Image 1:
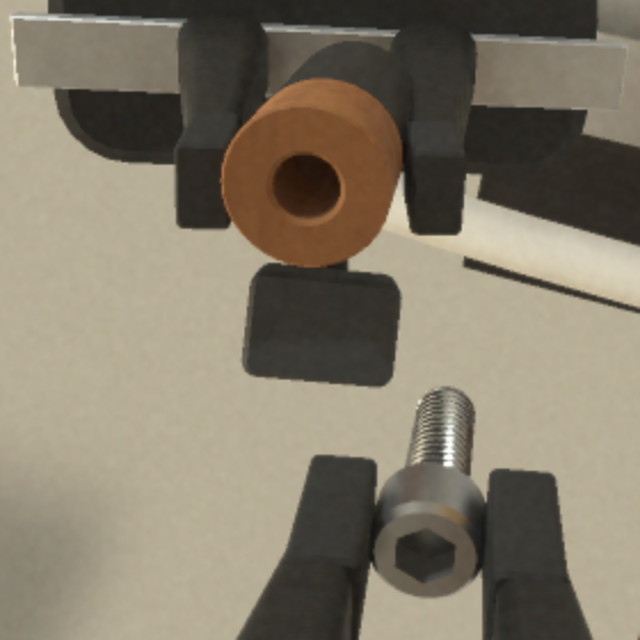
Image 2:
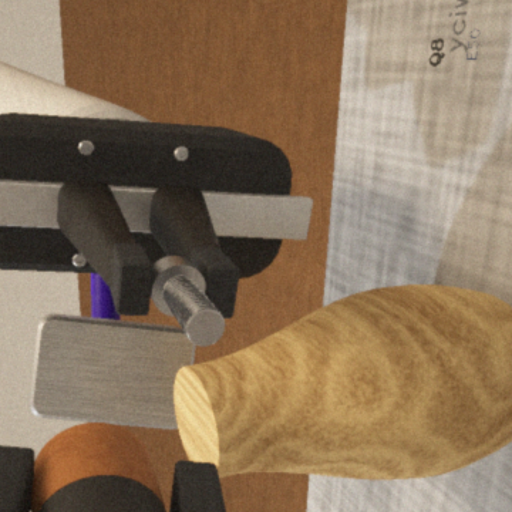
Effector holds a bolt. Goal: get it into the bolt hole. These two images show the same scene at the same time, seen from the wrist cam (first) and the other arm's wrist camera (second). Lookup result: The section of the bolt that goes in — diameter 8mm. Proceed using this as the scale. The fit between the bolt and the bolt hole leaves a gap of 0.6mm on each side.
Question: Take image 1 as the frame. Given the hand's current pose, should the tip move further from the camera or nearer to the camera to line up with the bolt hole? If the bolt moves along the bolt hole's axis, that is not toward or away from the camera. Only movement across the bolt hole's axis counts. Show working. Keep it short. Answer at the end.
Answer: Tip at (446, 411), bolt hole at (305, 188)
Gap along the axis ≈ 7.3 mm
Pushed straight in, it lands at (448, 383)
Its miss has a component of 149.6 px further from the camera
Scale that way ≈ 6.69 px/mm
Offset = 149.6 / 6.69 = 22.4 mm
Final answer: Nearer

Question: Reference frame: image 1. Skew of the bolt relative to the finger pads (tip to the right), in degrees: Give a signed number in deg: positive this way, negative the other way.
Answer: 3

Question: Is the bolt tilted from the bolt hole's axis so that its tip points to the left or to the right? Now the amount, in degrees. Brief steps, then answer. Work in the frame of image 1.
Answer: Tip at (446, 411)
20 mm back along its center line: (432, 505)
If it were straight, that would be at (437, 505)
The difference has a component of 4.9 px to the left
At about 8.81 px/mm, that's 4.9 / 8.81 = 0.6 mm
Its back end leans asin(0.6 / 20) = 2° that way, so its tip points to the right
Final answer: 2° right

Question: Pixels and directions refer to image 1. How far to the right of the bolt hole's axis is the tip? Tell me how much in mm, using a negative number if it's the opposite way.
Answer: 25.8
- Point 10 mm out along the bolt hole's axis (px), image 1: (290, 214)
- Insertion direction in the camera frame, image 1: [0.06, -0.32, 0.95]
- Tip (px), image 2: (206, 328)
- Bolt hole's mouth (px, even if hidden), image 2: (92, 473)
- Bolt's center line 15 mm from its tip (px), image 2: (185, 300)
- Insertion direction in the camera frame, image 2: [0.12, 0.32, -0.94]
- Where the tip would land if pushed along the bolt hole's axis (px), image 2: (216, 344)

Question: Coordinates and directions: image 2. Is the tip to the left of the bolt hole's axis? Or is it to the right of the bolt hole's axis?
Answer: Right
